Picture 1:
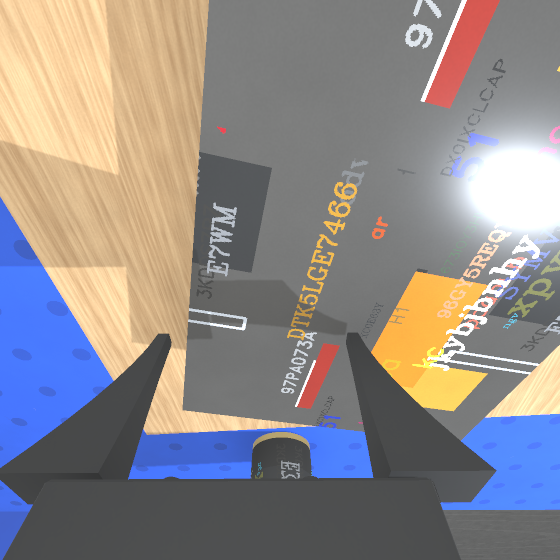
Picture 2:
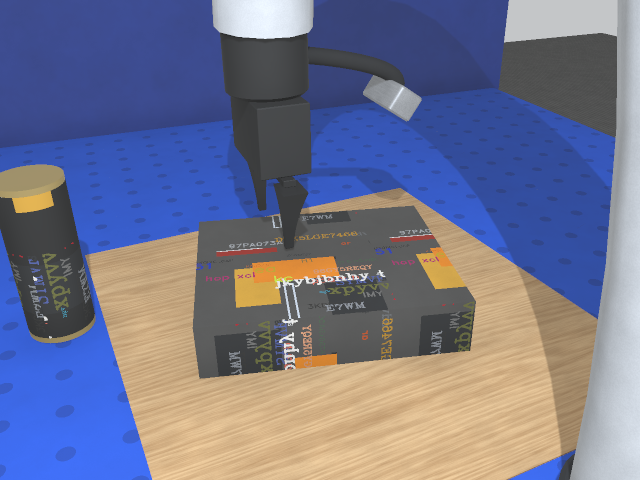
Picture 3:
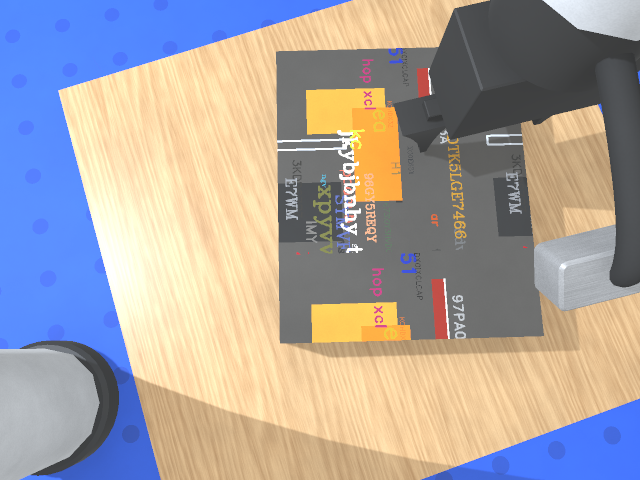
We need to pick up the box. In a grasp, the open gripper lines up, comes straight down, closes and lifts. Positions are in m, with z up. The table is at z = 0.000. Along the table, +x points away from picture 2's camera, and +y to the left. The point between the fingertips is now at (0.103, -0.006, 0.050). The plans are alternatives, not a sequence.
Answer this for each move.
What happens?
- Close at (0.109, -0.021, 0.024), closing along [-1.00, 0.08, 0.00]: A finger hits the box on the way in.
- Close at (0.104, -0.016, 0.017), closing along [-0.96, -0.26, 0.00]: A finger hits the box on the way in.
